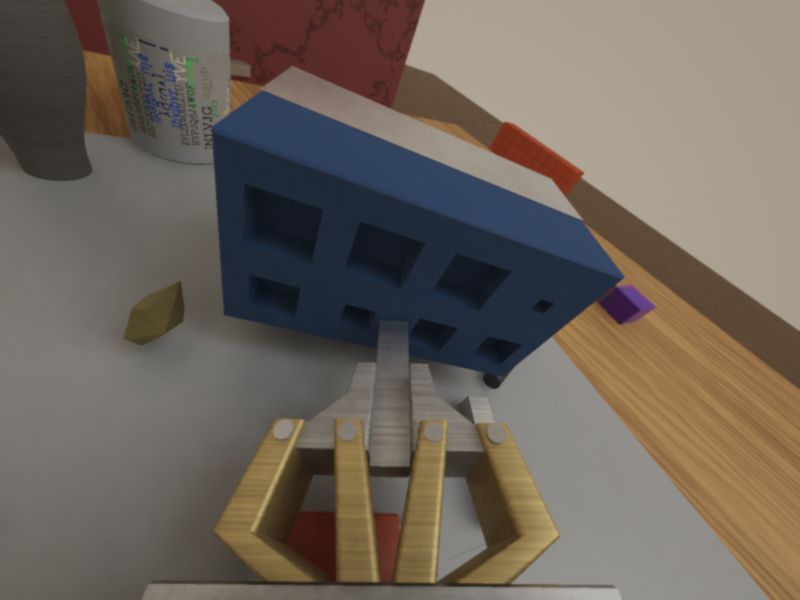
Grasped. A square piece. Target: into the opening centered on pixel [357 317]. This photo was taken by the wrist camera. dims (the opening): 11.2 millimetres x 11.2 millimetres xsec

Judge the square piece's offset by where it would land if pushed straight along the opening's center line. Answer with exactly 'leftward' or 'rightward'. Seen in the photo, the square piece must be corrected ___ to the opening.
leftward
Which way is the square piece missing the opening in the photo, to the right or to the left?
It's missing it to the right.
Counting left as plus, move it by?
13.6 mm
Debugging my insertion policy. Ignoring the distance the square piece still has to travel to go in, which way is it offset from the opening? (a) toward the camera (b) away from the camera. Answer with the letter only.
b
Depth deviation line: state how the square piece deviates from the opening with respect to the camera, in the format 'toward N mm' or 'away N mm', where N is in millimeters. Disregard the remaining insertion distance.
away 3.7 mm
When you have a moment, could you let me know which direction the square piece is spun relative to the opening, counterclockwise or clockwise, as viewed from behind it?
Counterclockwise
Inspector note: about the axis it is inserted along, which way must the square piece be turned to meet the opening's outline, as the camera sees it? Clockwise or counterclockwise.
clockwise
